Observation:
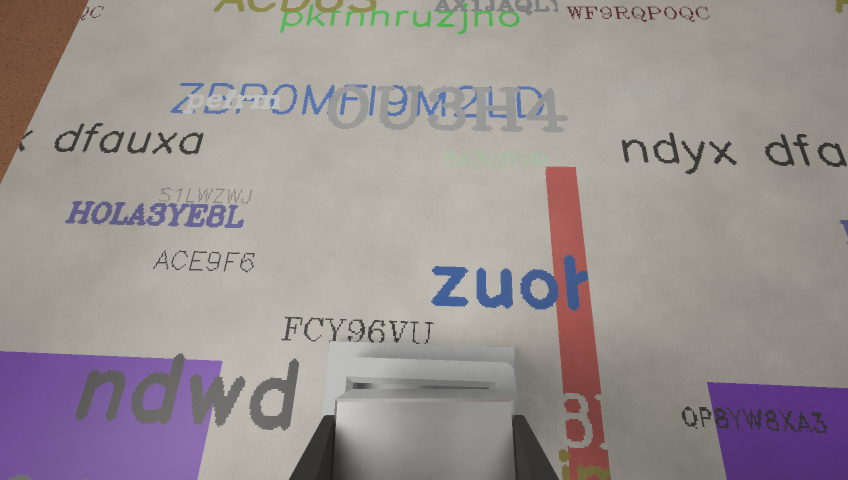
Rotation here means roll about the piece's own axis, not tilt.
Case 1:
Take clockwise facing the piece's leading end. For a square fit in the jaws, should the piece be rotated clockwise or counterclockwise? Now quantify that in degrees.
0°
